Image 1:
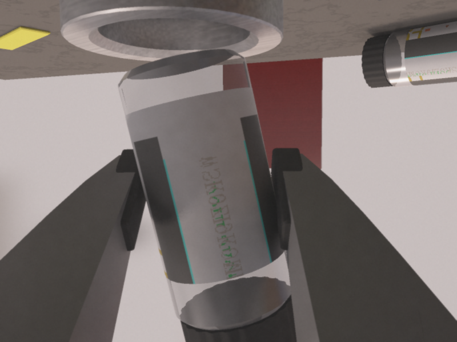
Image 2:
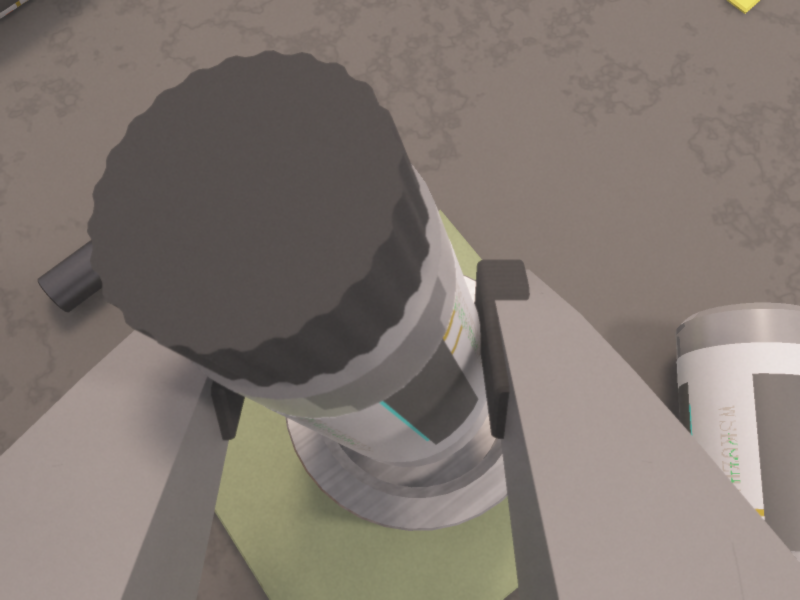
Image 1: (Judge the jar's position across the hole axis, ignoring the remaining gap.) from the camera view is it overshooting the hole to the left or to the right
to the right
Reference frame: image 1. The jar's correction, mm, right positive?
-1.0 mm
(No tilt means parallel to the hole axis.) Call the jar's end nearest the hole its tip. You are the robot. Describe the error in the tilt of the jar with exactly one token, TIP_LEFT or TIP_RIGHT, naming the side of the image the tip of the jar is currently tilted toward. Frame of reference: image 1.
TIP_LEFT
